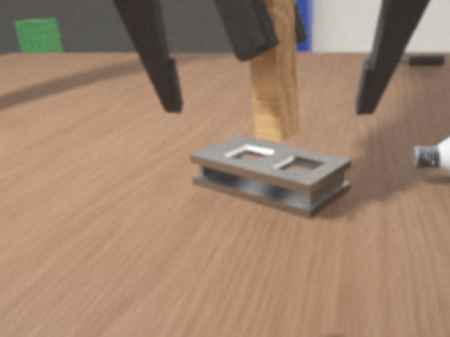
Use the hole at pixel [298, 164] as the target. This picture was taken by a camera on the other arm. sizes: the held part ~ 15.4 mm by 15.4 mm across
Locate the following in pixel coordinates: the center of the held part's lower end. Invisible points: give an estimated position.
(277,136)
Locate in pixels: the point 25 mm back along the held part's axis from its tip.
(274,85)
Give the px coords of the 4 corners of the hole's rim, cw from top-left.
(275,166), (294,156), (322,163), (304,173)
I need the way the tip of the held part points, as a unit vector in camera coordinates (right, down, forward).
[0.07, 0.92, 0.38]
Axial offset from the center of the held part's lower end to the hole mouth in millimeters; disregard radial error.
13 mm
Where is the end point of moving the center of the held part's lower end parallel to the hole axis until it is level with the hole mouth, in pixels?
(278,161)
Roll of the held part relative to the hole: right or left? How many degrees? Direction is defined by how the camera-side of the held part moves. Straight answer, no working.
0 deg
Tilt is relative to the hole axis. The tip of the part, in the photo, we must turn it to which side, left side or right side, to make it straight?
left
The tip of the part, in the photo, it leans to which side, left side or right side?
right
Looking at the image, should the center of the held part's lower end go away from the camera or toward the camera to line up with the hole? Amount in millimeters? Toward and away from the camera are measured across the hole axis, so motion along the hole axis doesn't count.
Hard to tell from this view: somewhere between 8 mm toward and 2 mm away. A closer look or another angle would help.
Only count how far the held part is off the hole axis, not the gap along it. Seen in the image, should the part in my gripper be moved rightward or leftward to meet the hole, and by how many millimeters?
Rightward, 10 mm
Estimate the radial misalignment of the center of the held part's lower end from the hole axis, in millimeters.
12 mm
